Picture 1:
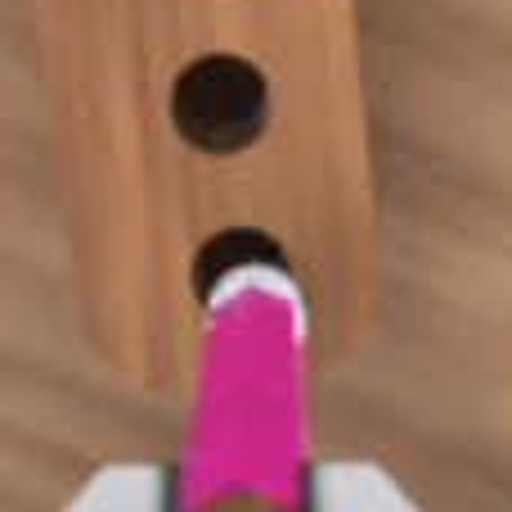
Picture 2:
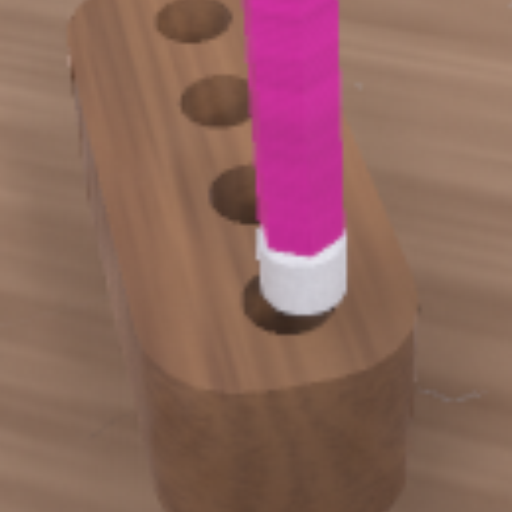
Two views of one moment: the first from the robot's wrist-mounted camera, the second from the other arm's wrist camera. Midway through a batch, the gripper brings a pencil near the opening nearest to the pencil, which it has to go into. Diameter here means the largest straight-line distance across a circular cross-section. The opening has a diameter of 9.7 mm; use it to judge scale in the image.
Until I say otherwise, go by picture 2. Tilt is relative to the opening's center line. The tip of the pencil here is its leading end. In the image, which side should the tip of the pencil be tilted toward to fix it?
Left

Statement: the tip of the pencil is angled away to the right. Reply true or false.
true

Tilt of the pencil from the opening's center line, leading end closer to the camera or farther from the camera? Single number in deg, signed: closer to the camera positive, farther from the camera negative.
1

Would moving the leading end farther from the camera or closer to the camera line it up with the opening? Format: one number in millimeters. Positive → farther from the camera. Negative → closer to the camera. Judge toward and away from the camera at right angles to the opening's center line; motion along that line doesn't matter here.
2
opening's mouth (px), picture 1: [241, 276]
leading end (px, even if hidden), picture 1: [256, 309]
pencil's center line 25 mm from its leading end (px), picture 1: [252, 371]
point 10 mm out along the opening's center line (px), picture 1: [242, 298]
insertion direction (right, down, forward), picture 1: [0.01, -0.18, 0.98]
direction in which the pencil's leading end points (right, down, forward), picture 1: [0.03, -0.16, 0.99]
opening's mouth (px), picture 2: [288, 299]
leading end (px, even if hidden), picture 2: [304, 290]
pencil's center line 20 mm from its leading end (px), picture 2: [296, 139]
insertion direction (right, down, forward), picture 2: [0.09, 0.74, 0.67]
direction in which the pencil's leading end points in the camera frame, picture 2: [0.11, 0.75, 0.66]
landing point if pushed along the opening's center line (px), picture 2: [304, 315]
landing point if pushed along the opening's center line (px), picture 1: [255, 300]
